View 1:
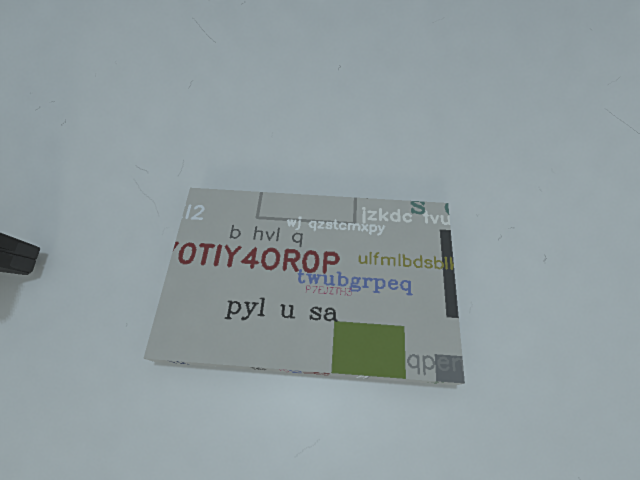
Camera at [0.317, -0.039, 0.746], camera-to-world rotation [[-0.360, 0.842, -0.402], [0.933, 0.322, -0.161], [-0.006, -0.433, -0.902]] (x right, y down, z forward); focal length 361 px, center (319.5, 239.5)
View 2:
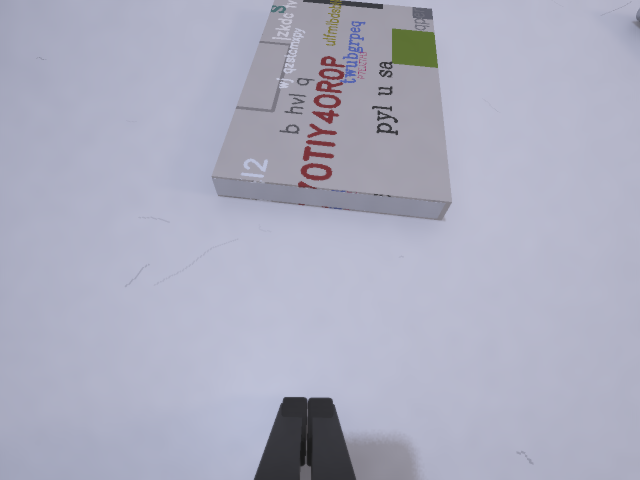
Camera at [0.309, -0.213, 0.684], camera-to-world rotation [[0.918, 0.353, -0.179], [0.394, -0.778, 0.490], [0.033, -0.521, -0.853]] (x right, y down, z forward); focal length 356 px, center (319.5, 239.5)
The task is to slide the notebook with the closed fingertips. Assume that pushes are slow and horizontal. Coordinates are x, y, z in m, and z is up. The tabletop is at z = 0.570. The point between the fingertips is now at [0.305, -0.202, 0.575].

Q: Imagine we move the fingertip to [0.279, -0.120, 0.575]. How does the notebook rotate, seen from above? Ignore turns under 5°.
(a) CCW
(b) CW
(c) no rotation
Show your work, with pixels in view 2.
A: The push goes from [307, 408] to [333, 174].
In view 2, it goes mostly up.
The center of mass is at [343, 86].
The push's line passes through the center of mass.
Pushing up, through the center of mass, slides it with almost no turn.
Answer: c
